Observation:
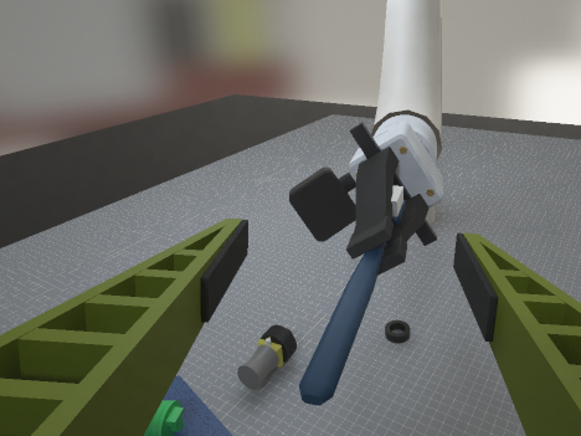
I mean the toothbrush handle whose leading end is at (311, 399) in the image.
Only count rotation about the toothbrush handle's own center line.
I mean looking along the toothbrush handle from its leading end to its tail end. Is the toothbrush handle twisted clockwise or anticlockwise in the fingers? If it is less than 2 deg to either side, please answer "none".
Clockwise
